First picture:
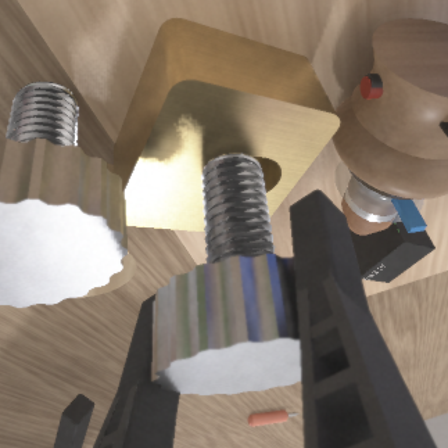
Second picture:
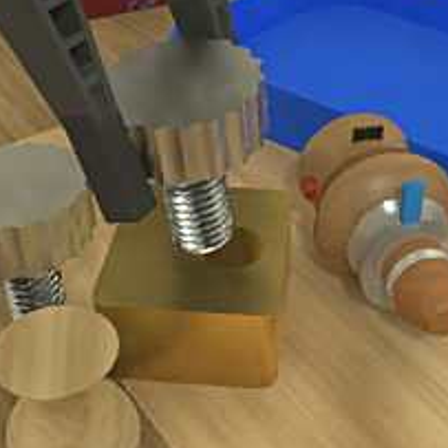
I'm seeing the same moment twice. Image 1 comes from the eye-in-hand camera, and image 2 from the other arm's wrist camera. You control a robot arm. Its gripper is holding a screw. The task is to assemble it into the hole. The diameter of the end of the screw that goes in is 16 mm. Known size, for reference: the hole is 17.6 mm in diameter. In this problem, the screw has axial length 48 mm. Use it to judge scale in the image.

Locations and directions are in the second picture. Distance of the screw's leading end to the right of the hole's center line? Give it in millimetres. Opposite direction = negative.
-6.9
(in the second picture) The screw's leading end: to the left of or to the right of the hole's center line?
Left
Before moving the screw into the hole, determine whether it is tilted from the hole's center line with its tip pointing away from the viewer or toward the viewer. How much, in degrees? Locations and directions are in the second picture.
Away, 6 degrees
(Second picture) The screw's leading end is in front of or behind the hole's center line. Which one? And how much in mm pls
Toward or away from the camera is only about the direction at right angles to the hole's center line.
Behind, 4.5 mm
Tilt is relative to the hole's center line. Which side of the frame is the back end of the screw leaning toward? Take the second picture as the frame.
Left
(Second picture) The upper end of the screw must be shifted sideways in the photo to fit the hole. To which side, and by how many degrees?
Right, 4°
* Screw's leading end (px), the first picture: [231, 170]
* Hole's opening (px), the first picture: [250, 179]
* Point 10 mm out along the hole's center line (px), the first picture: [259, 208]
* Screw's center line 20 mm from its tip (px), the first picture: [239, 240]
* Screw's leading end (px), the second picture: [202, 234]
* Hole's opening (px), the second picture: [229, 246]
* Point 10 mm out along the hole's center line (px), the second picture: [228, 215]
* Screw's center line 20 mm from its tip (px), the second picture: [192, 174]
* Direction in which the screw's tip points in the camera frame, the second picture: [0.04, 0.65, 0.76]
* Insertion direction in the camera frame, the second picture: [-0.02, 0.73, 0.68]
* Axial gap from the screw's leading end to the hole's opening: 1.1 mm
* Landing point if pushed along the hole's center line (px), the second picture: [202, 237]
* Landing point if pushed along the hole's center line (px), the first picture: [230, 167]
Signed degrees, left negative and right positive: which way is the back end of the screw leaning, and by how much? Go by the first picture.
-6°
